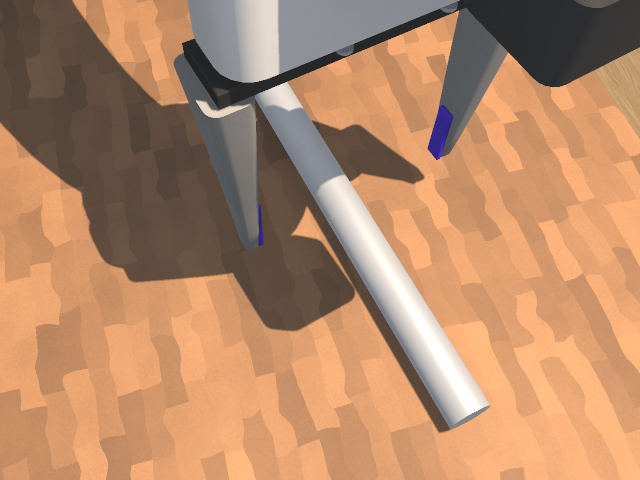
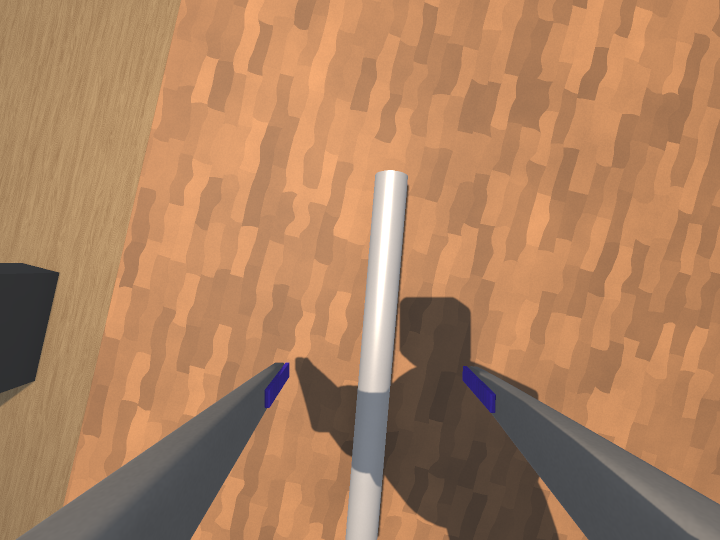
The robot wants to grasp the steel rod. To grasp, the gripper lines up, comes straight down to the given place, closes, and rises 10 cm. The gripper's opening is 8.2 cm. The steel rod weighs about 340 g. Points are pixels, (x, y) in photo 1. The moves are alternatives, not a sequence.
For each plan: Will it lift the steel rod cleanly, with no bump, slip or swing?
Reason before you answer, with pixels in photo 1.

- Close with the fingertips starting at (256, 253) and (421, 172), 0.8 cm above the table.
Way in: clear.
The fingers overlap it by 0.9 cm from their tips.
Width at the pads: 1.6 cm
Once gripped, the pads press on it head-on.
Weight: about 340 g
Center of mass: (344, 210), 0.1 cm horizontally from the middle of where it's gripped
The pads can hold that.
Answer: Yes.

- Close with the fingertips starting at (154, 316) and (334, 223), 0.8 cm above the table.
Way in: a finger hits the steel rod at (350, 208).
Answer: No.

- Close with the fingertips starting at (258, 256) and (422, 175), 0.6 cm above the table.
Way in: clear.
The fingers overlap it by 1.1 cm from their tips.
Width at the pads: 1.6 cm
Once gripped, the pads press on it head-on.
Weight: about 340 g
Center of mass: (344, 210), 0.0 cm horizontally from the middle of where it's gripped
The pads can hold that.
Answer: Yes.

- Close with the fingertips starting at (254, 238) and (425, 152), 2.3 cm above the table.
Way in: clear.
Between the pads: nothing. They close 0.6 cm short of it.
Answer: No.

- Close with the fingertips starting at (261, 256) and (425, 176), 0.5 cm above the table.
Way in: clear.
The fingers overlap it by 1.1 cm from their tips.
Width at the pads: 1.6 cm
Once gripped, the pads press on it head-on.
Weight: about 340 g
Center of mass: (344, 210), 0.1 cm horizontally from the middle of where it's gripped
The pads can hold that.
Answer: Yes.
